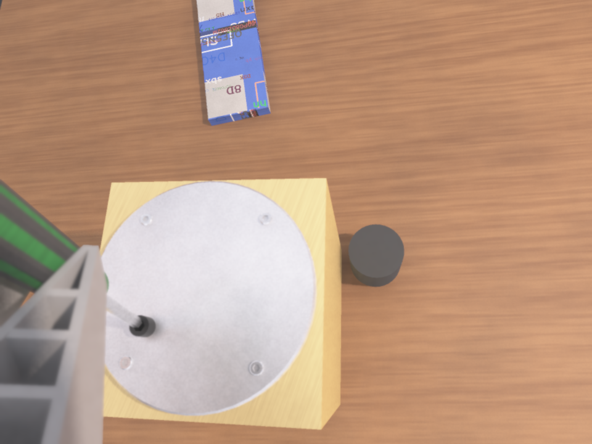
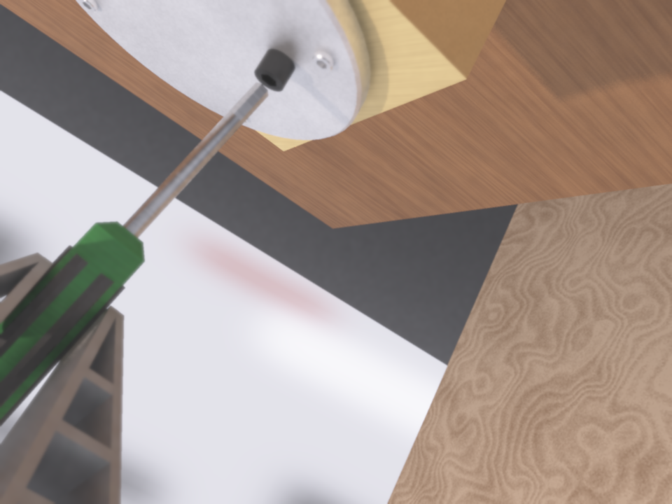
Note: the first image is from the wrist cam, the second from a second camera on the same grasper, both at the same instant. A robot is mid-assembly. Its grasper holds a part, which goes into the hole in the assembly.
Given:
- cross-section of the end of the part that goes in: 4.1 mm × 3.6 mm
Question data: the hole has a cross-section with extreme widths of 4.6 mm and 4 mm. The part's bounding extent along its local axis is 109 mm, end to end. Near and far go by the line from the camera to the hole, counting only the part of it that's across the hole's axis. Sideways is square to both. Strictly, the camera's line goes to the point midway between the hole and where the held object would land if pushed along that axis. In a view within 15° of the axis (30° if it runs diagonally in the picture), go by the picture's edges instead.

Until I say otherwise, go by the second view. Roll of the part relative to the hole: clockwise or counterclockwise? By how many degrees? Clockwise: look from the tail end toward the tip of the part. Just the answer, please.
1° counterclockwise
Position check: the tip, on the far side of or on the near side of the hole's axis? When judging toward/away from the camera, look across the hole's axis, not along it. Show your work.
The second view: tip at [262, 88], hole at [268, 80]
The first view: tip at [136, 322], hole at [138, 325]
Let g be the gap along the axis, d the offset away from the second view's camera, and s the offset to the right in the second view
s ≈ -0.2 mm
In the second view it looks 2.3 mm out along the axis: 0.9 g + 0.44 d = 2.3
In the first view it looks -0.9 mm across the axis (down is positive): -0.95 d + 0.31 s = -0.9
Solving: g = 2.1 mm, d = 0.9 mm
So: far side
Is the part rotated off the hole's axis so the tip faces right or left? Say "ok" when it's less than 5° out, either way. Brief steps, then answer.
Tip at [262, 88]
50 mm back along its center line: [114, 249]
If it were straight, that would be at [149, 272]
The difference has a component of 43.0 px left
At about 4.89 px/mm, that's 43.0 / 4.89 = 8.8 mm
Its tail end leans asin(8.8 / 50) = 10° that way, so its tip points right
So: right
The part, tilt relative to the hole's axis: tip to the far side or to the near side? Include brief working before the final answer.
If it were straight, the part would be seen about 65° from end-on
It's seen about 70° from end-on
Its tail end leans 70 - 65 = 5° to the far side, so its tip points to the near side
So: near side
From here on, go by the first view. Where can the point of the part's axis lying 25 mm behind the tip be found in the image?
[113, 307]
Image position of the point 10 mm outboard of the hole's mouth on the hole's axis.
[125, 323]
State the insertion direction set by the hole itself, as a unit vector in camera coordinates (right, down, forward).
[0.14, 0.30, 0.94]
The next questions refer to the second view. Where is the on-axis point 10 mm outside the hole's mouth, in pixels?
[248, 114]
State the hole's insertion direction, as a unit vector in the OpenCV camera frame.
[0.45, -0.86, 0.24]
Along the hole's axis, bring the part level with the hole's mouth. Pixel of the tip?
[267, 81]
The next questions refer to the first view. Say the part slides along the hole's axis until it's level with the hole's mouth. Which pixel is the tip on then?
[139, 323]
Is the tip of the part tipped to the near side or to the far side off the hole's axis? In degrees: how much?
8° to the far side
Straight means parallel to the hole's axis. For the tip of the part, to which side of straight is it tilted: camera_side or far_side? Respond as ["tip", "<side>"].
["tip", "far_side"]
